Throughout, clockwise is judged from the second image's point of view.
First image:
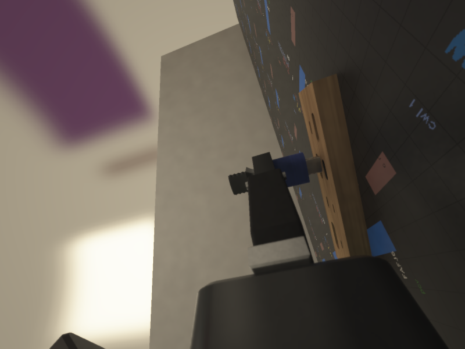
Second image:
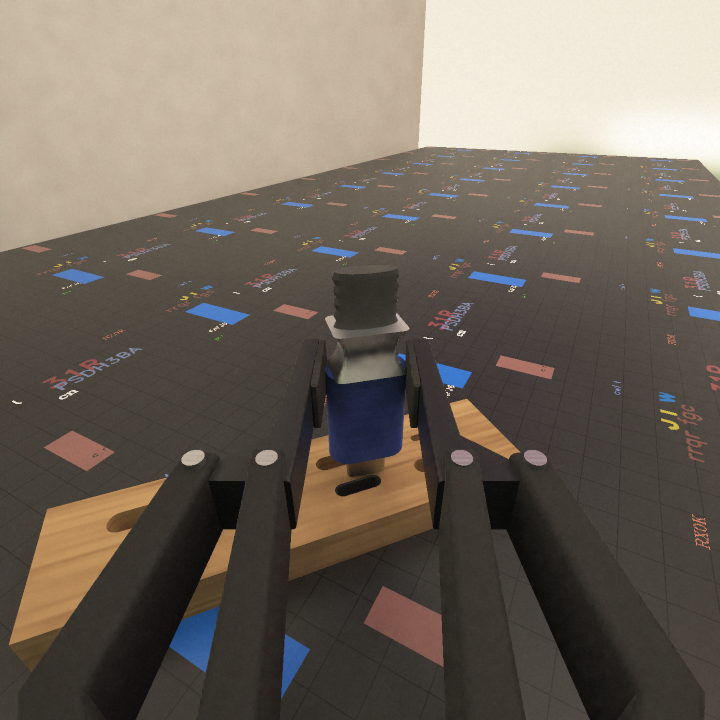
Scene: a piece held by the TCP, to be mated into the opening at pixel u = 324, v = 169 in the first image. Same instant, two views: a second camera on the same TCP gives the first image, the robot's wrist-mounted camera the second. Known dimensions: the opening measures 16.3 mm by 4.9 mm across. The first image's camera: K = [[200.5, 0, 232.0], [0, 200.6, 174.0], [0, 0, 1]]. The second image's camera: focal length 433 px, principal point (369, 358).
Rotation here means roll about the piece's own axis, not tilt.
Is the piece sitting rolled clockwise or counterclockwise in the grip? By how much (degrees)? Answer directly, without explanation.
counterclockwise, 16°

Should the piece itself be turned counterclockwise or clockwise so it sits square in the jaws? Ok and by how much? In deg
clockwise, 16°

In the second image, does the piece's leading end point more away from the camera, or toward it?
away
